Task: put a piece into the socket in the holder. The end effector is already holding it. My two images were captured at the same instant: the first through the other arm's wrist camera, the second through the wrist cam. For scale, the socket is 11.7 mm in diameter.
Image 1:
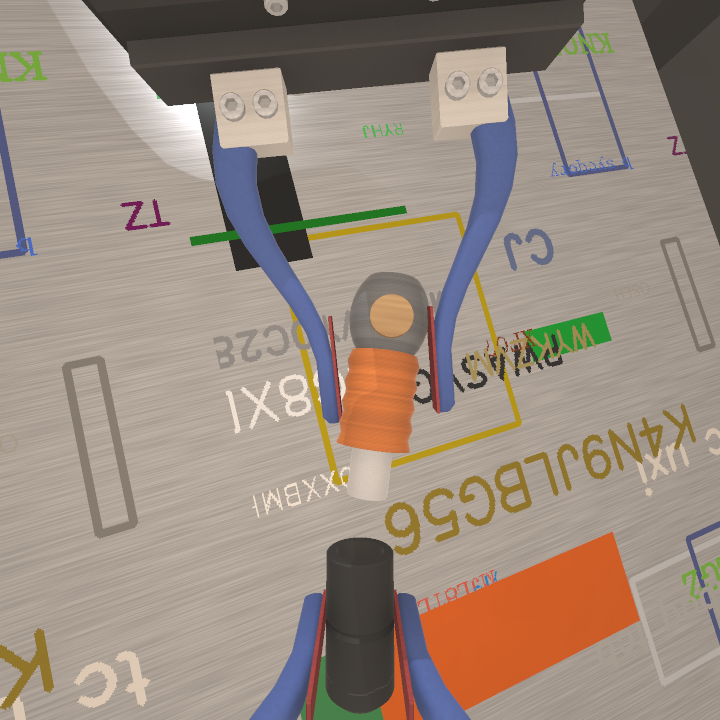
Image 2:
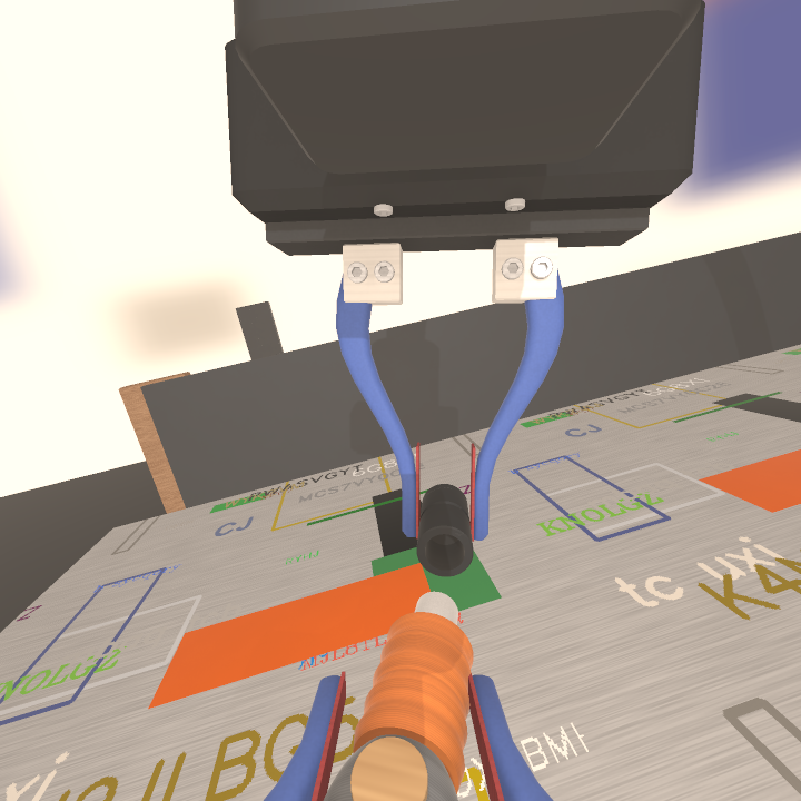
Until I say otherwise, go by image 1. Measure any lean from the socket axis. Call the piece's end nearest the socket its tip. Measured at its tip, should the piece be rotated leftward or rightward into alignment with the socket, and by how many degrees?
Rightward, 8°
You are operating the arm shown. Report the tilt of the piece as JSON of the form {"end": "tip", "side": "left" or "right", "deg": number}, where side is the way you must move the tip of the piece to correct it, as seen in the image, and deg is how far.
{"end": "tip", "side": "right", "deg": 8}
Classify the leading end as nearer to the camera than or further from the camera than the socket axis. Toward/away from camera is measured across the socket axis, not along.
Further
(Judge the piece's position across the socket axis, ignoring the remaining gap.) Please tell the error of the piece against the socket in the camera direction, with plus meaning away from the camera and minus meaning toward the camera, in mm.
+11 mm
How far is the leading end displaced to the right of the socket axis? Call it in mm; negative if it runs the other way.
2
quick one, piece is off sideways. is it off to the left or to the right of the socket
to the right
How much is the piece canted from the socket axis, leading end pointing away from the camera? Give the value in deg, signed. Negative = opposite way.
-2
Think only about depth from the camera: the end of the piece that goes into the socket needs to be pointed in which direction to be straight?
Away from the camera
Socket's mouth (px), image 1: (360, 550)
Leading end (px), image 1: (366, 495)
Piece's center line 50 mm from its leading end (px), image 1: (388, 321)
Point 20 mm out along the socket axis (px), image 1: (360, 467)
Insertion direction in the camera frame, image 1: [0.00, 1.00, -0.09]
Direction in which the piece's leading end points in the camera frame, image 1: [-0.13, 0.98, -0.12]
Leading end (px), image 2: (437, 608)
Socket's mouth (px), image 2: (444, 552)
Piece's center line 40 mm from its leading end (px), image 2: (403, 771)
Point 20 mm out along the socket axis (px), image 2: (444, 599)
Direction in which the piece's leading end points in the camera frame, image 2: [0.24, -0.23, 0.94]
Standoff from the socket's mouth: 10 mm
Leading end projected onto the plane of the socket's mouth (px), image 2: (438, 584)
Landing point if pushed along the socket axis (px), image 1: (366, 533)
